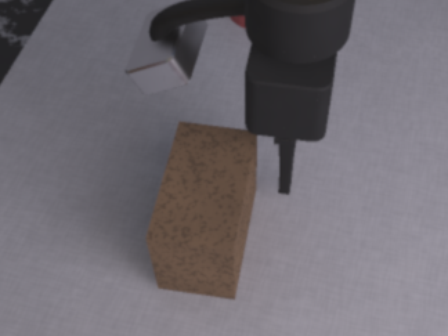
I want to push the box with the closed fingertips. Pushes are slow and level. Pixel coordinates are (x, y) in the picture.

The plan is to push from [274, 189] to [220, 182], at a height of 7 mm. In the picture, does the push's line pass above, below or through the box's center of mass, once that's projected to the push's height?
Above it

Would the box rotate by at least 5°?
Yes
